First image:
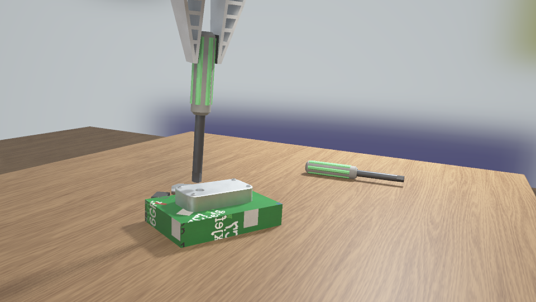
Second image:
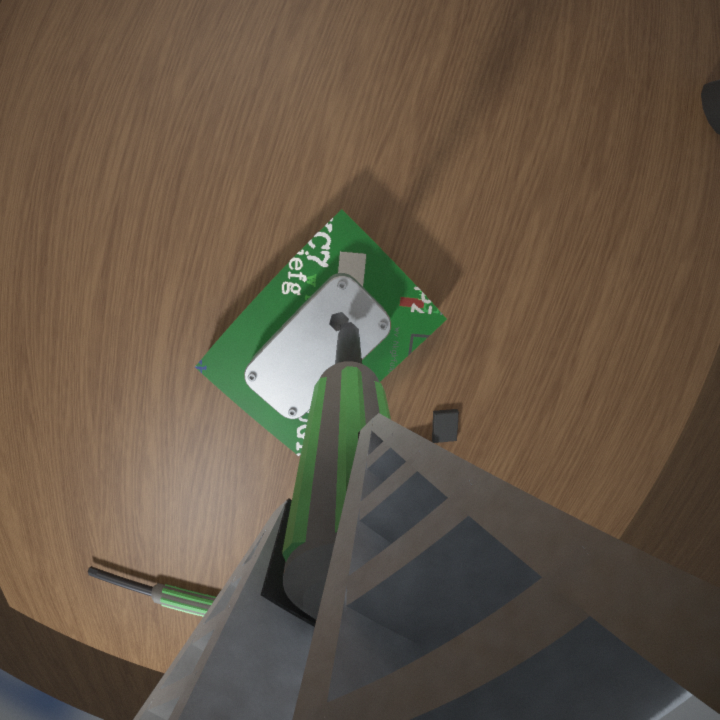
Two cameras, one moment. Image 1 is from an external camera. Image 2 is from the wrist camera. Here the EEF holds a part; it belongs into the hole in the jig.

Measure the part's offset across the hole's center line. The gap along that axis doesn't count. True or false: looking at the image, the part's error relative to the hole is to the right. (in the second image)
True

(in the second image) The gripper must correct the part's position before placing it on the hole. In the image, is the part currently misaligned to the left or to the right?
To the right

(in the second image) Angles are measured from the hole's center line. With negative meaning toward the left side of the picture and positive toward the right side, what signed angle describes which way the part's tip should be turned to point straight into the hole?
-2°

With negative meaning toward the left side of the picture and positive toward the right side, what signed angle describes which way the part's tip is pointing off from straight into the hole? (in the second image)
+2°

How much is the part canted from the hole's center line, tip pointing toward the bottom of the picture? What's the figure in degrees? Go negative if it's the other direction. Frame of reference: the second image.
0

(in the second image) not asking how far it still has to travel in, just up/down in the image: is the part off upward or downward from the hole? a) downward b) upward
a
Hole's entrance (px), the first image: (199, 190)
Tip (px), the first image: (196, 181)
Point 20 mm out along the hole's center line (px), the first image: (200, 169)
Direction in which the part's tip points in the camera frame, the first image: [-0.09, 0.98, 0.19]
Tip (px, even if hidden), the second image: (348, 331)
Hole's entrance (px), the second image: (339, 321)
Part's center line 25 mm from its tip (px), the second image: (348, 347)
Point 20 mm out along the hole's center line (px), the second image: (339, 332)
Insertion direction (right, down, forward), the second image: [-0.06, -0.31, 0.95]
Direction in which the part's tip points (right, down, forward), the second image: [-0.03, -0.32, 0.95]
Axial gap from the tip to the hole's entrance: 7.1 mm
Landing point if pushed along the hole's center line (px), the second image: (348, 327)
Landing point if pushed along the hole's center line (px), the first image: (196, 188)

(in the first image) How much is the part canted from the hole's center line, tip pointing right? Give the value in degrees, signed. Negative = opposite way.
-2

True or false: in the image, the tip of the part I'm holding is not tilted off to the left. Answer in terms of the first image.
False
